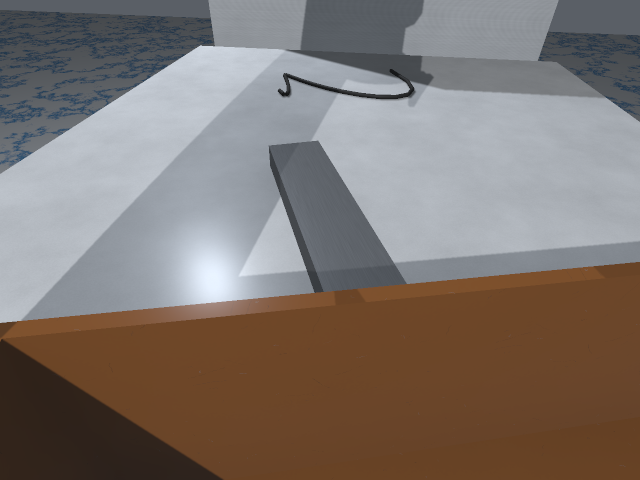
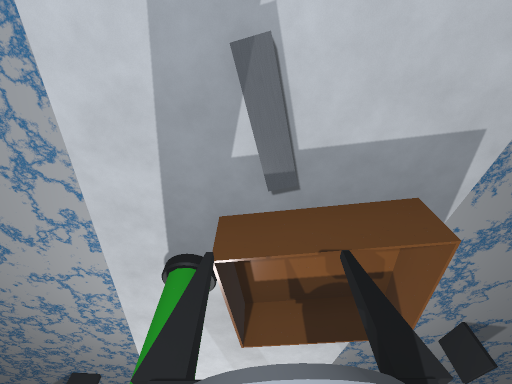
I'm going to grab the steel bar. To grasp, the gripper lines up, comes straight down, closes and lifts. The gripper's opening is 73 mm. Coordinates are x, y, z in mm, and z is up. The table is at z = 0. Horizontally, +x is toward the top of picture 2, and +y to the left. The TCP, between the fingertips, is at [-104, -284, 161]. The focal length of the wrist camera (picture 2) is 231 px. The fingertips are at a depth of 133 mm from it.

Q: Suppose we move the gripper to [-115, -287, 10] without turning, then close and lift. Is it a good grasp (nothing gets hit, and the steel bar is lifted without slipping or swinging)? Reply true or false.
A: false

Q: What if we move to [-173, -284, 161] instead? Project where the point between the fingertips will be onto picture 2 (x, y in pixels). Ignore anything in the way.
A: [272, 316]

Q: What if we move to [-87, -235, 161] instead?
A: [186, 232]
